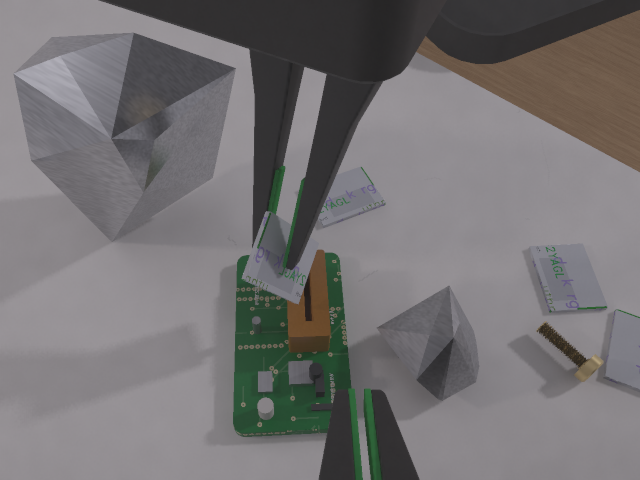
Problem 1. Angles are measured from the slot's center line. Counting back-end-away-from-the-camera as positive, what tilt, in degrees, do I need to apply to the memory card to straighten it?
12 degrees
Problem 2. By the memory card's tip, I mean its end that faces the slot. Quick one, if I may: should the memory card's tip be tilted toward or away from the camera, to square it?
Toward
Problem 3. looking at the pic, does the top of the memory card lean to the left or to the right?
left
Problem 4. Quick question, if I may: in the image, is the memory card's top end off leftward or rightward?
It is off 32° leftward.
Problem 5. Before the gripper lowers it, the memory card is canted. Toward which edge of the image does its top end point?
Left
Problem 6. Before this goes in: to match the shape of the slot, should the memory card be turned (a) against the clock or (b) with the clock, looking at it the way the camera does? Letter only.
a
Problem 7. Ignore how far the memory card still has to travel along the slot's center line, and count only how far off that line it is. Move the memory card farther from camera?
No
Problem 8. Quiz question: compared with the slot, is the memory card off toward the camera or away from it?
Away from it
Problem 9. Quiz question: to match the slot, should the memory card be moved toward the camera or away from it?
Toward it
